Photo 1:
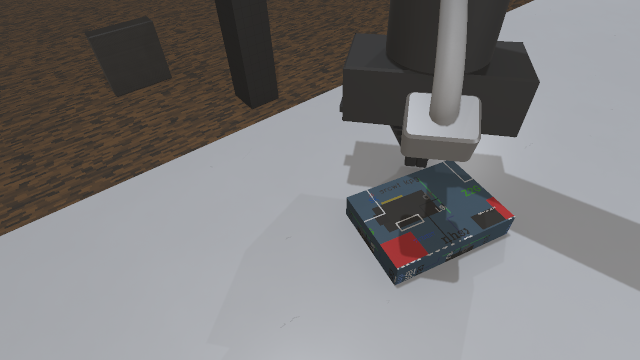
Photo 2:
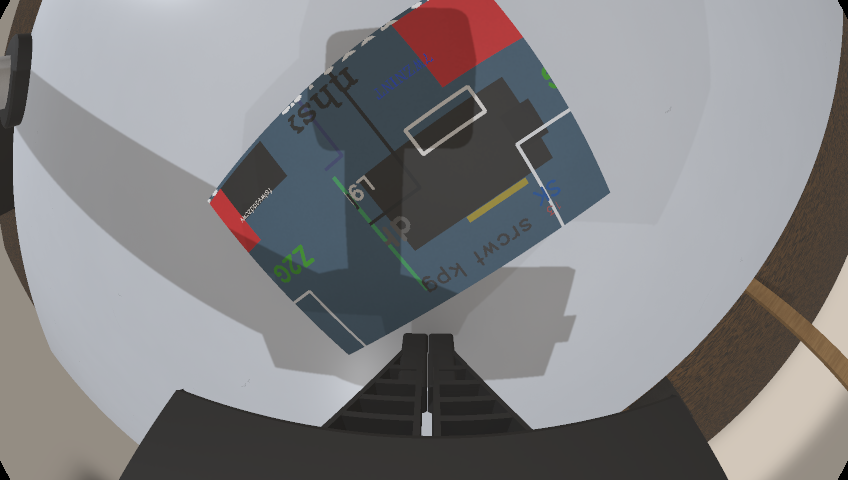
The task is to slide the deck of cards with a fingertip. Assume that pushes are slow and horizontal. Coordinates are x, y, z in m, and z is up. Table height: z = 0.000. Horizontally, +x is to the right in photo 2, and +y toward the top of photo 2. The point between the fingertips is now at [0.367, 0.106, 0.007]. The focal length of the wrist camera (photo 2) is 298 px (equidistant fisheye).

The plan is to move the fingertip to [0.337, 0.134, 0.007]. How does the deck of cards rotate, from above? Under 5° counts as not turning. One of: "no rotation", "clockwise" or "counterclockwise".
clockwise

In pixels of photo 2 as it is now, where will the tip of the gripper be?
[341, 285]

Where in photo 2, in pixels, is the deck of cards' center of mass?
[398, 181]

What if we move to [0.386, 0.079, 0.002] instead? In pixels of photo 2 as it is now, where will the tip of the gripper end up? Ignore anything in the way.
[468, 383]

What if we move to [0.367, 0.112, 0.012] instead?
[428, 345]

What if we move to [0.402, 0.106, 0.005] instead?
[515, 342]
